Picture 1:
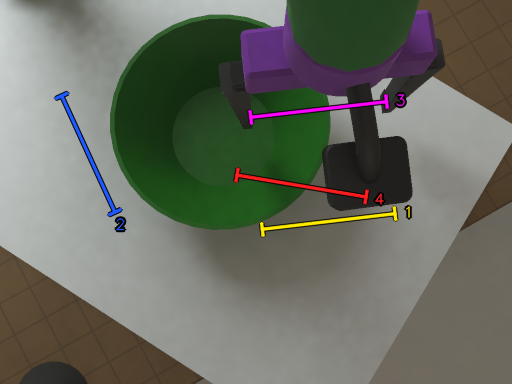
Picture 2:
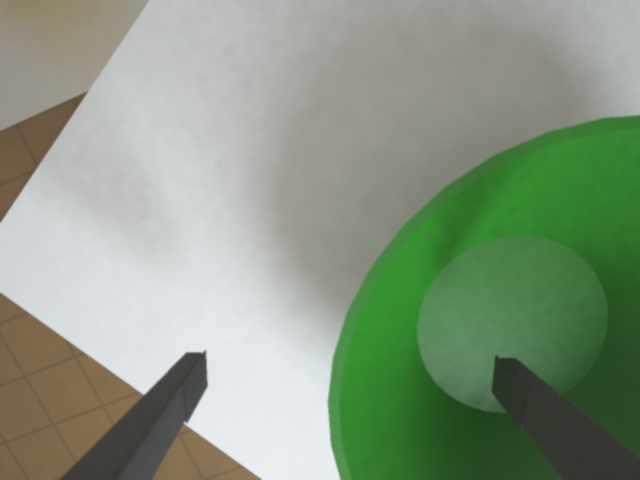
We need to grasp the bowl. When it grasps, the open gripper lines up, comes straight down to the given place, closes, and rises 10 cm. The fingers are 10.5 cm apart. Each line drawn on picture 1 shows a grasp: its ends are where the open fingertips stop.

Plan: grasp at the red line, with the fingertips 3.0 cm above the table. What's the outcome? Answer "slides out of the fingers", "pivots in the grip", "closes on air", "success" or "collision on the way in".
pivots in the grip
